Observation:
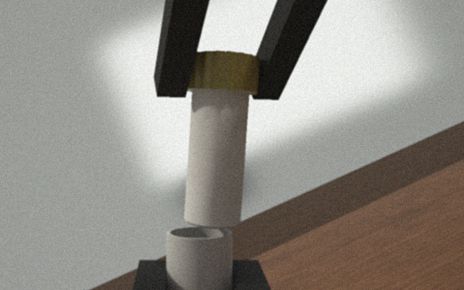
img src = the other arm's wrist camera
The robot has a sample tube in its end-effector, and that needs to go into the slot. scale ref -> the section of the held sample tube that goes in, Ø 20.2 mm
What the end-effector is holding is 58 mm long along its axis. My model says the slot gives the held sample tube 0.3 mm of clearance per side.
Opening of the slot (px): (198, 232)
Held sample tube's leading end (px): (212, 222)
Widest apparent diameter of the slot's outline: 58 px
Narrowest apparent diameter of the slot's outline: 11 px
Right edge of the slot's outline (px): (228, 232)
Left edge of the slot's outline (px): (169, 232)
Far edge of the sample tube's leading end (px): (211, 216)
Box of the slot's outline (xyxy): [169, 226, 228, 238]
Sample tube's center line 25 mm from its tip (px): (216, 153)
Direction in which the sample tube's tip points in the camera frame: [-0.06, 0.99, 0.09]
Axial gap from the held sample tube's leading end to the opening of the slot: 3.2 mm
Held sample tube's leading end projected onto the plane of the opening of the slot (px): (212, 231)
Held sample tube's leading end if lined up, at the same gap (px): (198, 223)
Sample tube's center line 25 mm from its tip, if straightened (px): (211, 153)
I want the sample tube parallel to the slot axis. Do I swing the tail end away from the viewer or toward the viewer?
Away
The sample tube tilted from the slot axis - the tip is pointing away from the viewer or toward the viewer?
Away
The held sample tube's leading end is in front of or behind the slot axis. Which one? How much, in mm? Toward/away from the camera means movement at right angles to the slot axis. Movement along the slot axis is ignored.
1.5 mm behind
